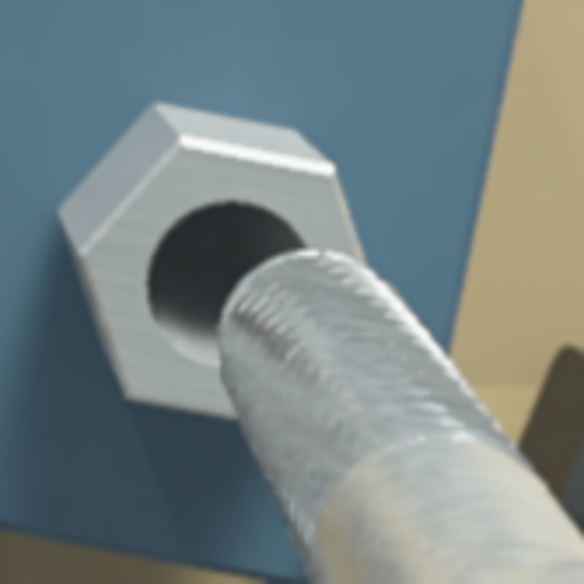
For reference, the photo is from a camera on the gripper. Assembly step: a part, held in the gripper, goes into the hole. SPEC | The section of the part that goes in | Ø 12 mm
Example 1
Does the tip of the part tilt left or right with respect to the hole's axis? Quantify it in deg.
3° right
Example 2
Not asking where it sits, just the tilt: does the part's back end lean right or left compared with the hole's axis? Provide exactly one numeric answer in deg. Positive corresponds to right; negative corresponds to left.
-3
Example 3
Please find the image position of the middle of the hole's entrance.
(230, 284)
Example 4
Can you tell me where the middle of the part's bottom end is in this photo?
(312, 343)
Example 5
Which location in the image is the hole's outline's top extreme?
(231, 199)
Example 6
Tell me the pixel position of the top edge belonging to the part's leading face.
(313, 249)
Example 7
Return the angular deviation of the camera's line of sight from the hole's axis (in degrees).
19
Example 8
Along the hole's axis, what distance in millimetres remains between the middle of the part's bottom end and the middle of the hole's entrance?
24.9 mm
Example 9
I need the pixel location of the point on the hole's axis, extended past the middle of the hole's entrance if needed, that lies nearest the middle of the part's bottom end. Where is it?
(311, 398)
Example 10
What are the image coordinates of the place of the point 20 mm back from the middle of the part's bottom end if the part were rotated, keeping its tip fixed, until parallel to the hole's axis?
(403, 462)
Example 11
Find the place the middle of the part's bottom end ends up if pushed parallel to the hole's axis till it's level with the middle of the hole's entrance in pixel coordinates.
(231, 238)
